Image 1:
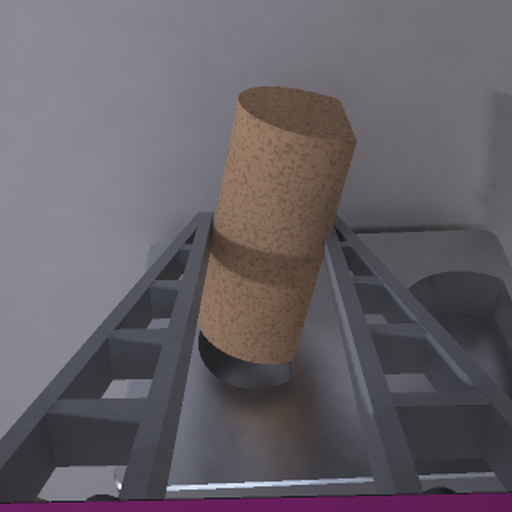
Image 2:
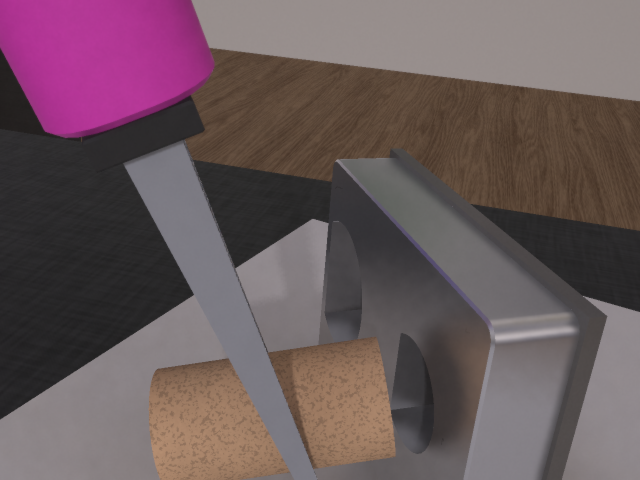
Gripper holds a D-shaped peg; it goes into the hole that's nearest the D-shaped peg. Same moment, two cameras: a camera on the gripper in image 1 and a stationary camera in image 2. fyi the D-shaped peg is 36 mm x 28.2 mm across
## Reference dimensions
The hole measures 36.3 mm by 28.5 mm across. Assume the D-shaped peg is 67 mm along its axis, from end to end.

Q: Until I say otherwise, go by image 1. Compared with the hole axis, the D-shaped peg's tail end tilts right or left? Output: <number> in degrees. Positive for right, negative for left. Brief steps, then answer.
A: Leading end at [256, 322]
50 mm back along its center line: [293, 172]
If it were straight, that would be at [251, 191]
The difference has a component of 43.6 px right
At about 3.91 px/mm, that's 43.6 / 3.91 = 11.2 mm
Its tail end leans asin(11.2 / 50) = 13° that way, so its leading end points left
=> 13
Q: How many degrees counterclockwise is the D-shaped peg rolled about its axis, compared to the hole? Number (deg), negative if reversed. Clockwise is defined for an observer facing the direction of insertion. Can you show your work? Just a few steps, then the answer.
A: Across its leading end, its midline runs from [209, 315] to [302, 328]
Matched to the hole, that would run from [209, 316] to [302, 328]
So it's rolled about 1° clockwise
=> -1
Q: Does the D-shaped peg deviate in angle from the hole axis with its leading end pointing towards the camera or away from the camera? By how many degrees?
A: towards, 12°
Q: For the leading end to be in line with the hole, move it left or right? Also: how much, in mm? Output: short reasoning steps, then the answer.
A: Leading end at [256, 322], hole at [257, 338]
Gap along the axis ≈ 7.5 mm
Pushed straight in, it lands at [257, 338]
Its miss has a component of 0.0 px left
Scale that way ≈ 3.26 px/mm
Offset = 0.0 / 3.26 = 0.0 mm
=> 0.0 mm
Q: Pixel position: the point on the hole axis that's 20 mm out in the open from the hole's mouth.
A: [255, 294]
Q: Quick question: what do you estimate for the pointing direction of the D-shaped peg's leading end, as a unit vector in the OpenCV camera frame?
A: [-0.20, 0.87, 0.46]
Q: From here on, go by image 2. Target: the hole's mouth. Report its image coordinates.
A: [407, 392]
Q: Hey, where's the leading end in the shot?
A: [384, 395]
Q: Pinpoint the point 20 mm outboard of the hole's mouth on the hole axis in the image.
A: [346, 400]
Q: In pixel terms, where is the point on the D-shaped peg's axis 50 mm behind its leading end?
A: [221, 419]
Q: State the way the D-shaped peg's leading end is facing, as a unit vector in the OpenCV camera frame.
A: [0.99, -0.15, 0.00]
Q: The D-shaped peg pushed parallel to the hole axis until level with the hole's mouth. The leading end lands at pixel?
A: [407, 392]
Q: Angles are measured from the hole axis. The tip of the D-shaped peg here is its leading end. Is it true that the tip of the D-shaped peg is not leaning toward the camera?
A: No
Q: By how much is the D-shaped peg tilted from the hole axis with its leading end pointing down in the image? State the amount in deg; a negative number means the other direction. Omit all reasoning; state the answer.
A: -1
